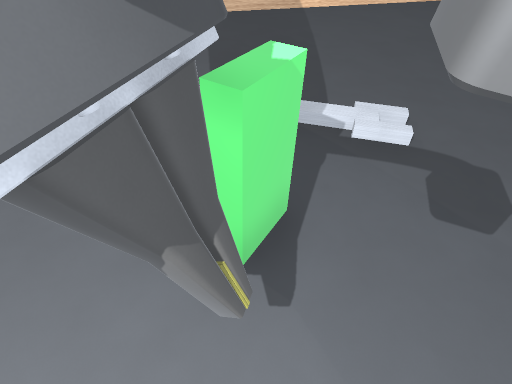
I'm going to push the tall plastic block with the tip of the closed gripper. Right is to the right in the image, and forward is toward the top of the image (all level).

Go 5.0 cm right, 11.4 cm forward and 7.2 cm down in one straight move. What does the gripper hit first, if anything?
The tall plastic block
